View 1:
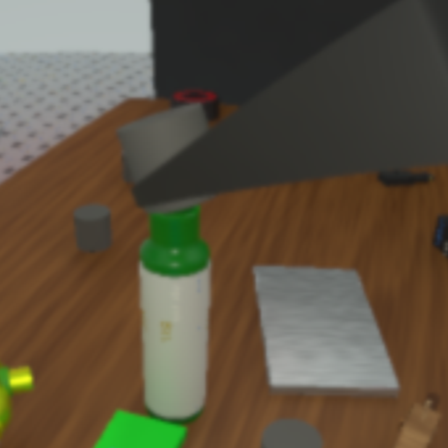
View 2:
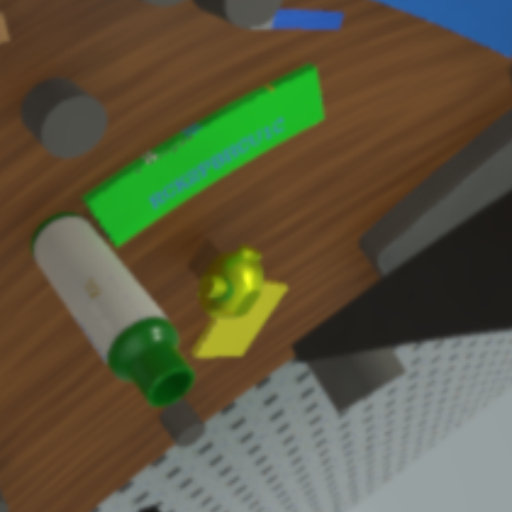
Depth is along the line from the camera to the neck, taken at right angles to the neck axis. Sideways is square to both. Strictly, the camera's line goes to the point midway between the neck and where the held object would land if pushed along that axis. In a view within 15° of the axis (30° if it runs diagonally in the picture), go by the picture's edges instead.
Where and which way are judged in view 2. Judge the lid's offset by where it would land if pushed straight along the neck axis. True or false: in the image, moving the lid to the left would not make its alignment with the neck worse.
True

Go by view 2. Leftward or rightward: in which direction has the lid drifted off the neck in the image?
Rightward

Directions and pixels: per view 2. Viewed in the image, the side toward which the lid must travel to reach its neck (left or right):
Left

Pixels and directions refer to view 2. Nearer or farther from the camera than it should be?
nearer

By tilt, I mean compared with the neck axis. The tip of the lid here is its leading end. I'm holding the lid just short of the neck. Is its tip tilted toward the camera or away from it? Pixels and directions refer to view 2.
Toward the camera.
